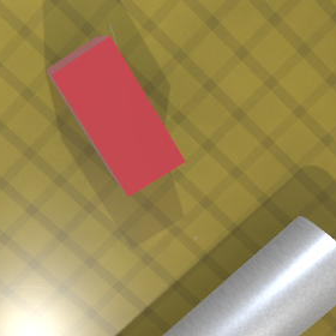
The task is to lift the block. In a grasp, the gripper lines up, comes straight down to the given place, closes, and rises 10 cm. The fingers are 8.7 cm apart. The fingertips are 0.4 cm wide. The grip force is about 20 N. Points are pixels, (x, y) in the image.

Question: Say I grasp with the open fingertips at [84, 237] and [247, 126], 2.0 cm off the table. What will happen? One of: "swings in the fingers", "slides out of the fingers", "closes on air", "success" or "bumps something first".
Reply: closes on air
